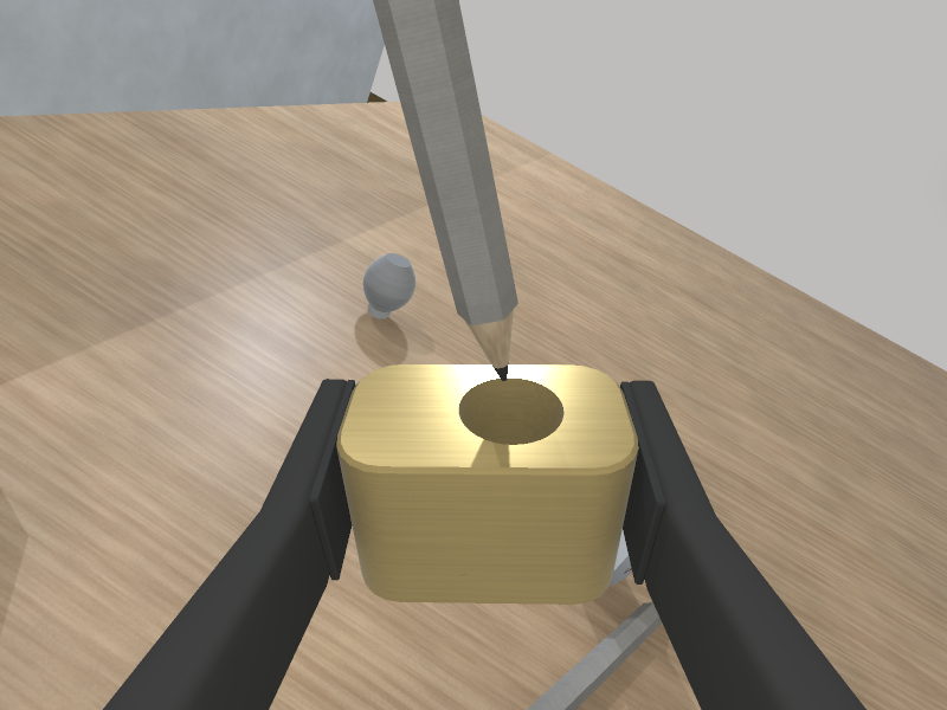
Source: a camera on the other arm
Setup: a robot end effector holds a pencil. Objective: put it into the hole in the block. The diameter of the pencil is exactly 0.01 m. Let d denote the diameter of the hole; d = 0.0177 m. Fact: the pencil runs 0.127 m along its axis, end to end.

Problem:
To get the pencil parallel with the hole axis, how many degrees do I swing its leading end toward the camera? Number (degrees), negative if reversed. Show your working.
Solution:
If it were straight, the pencil would be seen about 54° from end-on
It's seen about 53° from end-on
Its tail end leans 54 - 53 = 1° toward the camera, so its leading end points away from the camera
=> +1
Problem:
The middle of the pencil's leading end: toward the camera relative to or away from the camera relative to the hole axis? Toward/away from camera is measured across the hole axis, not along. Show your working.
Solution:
Leading end at x=504, y=379, hole at x=511, y=408
Gap along the axis ≈ 2.2 mm
Pushed straight in, it lands at x=504, y=389
Its miss has a component of 19.0 px away from the camera
Scale that way ≈ 3.59 px/mm
Offset = 19.0 / 3.59 = 5.3 mm
=> Away
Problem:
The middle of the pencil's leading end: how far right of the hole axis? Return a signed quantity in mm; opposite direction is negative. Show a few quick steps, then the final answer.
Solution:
Leading end at x=504, y=379, hole at x=511, y=408
Gap along the axis ≈ 2.2 mm
Pushed straight in, it lands at x=504, y=389
Its miss has a component of 7.5 px left
Scale that way ≈ 5.8 px/mm
Offset = 7.5 / 5.8 = 1.3 mm
=> -1.3
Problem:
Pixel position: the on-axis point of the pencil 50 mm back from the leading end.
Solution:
x=432, y=69
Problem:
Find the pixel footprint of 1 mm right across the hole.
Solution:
5.9
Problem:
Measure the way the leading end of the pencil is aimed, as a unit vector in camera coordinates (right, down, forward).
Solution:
[0.21, 0.80, 0.56]
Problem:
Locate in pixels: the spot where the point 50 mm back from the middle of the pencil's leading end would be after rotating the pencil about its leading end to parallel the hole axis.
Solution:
x=511, y=58
